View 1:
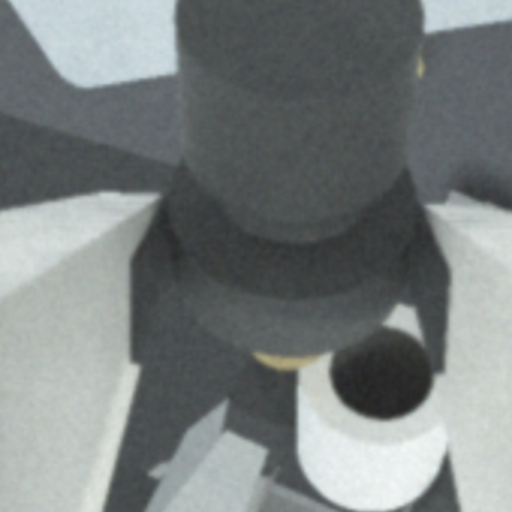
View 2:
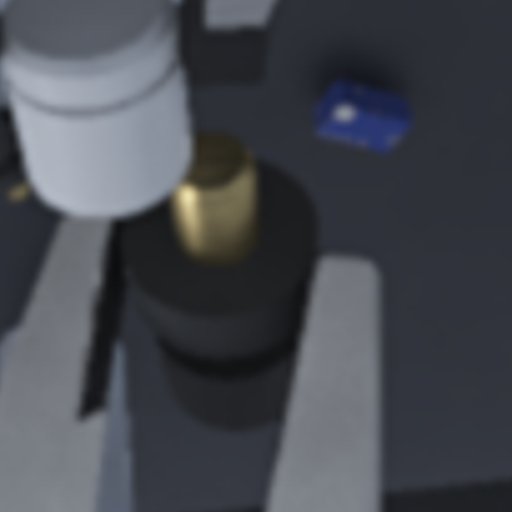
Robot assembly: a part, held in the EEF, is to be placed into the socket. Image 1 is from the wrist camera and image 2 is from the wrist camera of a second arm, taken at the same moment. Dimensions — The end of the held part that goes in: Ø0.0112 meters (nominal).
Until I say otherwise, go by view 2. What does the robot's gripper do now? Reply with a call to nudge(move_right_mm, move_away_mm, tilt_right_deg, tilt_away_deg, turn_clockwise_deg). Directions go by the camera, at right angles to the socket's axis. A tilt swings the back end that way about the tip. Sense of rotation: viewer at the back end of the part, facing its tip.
nudge(-12.2, 1.2, -2, -6, 0)
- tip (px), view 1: (288, 336)
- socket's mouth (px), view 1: (382, 372)
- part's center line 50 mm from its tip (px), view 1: (299, 34)
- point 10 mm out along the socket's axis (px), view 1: (388, 335)
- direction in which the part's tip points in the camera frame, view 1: [-0.05, 0.68, 0.74]
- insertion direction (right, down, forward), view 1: [-0.03, 0.59, 0.81]
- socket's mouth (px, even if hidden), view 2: (109, 158)
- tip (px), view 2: (208, 160)
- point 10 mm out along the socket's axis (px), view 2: (118, 211)
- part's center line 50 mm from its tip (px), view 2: (235, 356)
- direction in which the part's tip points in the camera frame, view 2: [-0.17, -0.56, -0.81]
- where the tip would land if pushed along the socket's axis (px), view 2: (207, 151)
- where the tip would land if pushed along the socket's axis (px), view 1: (288, 342)
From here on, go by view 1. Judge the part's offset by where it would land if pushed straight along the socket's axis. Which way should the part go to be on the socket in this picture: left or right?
right
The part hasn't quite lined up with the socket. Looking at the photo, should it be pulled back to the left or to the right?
It should be pulled back to the right.
